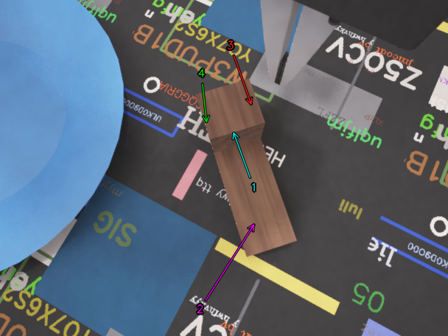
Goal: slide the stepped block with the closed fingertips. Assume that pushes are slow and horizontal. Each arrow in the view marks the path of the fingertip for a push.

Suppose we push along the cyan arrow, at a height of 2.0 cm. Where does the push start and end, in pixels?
From (250, 177) to (233, 132)

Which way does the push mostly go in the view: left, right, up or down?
up

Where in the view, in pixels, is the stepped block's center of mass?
(240, 153)

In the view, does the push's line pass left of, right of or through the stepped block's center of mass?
Through it

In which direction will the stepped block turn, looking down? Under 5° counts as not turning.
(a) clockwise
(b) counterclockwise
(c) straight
c
